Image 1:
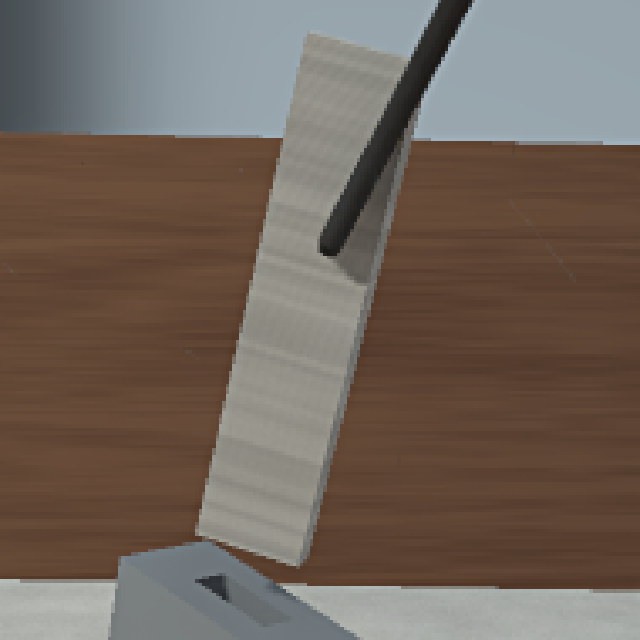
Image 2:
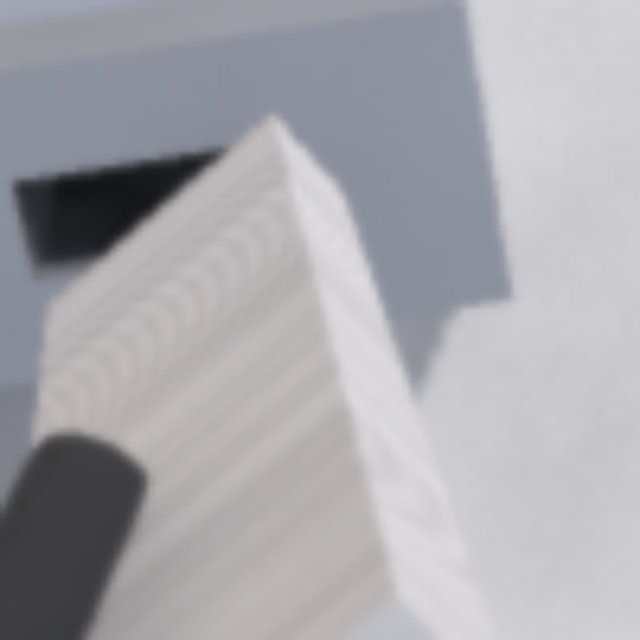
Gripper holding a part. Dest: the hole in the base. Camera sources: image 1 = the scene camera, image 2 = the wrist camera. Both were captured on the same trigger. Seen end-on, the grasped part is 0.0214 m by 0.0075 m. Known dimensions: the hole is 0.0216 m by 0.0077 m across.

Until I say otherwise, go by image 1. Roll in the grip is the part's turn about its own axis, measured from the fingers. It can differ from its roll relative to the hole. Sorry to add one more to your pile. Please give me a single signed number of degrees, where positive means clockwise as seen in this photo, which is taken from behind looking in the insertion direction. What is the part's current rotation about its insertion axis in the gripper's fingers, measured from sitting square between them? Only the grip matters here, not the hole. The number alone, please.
8
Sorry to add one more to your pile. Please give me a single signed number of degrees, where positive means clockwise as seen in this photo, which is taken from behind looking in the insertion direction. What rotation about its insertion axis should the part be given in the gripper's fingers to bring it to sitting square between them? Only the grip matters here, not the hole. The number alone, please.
-8
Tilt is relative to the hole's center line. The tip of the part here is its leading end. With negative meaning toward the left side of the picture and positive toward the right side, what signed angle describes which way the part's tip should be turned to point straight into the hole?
+3°
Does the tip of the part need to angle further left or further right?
Further right
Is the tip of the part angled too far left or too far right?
Too far left
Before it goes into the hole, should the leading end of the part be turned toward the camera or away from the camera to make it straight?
away
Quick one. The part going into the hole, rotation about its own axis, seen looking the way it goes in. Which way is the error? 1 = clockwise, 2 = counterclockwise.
2
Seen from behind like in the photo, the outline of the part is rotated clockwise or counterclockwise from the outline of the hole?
counterclockwise
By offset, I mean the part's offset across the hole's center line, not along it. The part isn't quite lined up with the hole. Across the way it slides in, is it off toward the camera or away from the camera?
away
